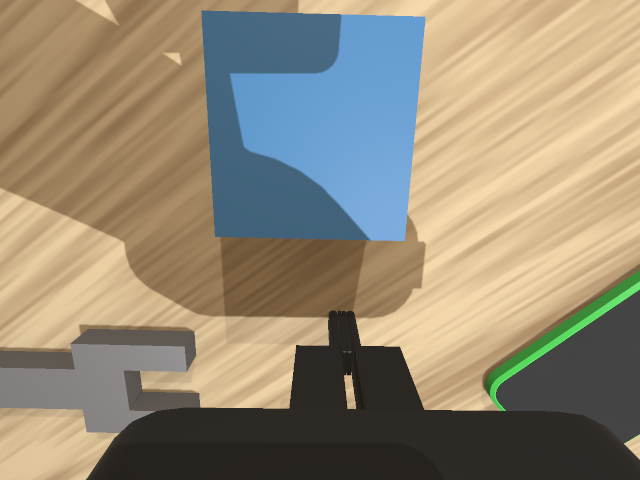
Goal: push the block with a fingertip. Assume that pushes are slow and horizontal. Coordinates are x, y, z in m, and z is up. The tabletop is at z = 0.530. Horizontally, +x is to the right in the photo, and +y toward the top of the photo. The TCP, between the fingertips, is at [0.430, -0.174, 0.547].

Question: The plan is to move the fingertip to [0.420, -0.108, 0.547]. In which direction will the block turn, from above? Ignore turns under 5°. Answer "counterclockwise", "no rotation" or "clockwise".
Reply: no rotation

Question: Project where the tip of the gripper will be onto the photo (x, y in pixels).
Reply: [316, 152]

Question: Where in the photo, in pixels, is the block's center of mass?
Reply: [313, 136]

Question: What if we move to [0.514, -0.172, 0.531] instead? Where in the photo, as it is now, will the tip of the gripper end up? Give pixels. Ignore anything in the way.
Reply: [526, 299]

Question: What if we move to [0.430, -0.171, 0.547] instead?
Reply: [341, 313]

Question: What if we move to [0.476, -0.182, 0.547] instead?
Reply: [452, 338]
